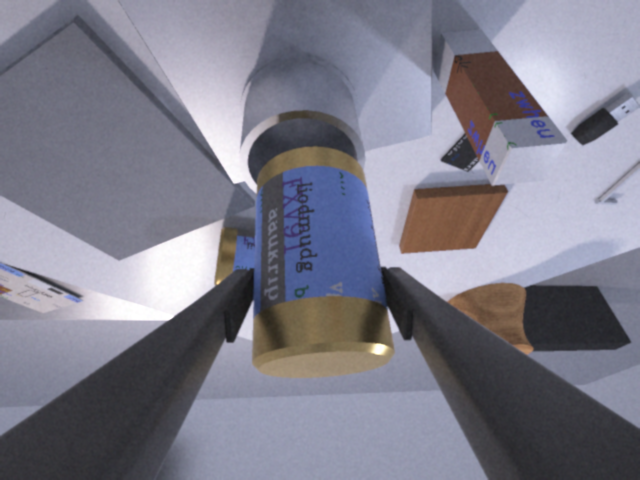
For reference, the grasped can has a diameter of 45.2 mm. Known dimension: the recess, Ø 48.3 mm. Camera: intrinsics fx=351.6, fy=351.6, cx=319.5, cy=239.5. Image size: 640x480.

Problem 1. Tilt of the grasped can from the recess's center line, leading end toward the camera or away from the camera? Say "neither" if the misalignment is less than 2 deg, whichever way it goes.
toward
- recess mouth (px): (303,166)
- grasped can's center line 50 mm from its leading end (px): (319,294)
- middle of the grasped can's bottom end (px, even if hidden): (311,182)
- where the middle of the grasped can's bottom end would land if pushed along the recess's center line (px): (309,163)

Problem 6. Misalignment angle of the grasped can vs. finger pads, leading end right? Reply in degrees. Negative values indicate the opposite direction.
-3
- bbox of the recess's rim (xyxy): [247, 118, 357, 203]

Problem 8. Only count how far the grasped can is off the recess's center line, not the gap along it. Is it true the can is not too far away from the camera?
Yes
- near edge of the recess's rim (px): (299,118)
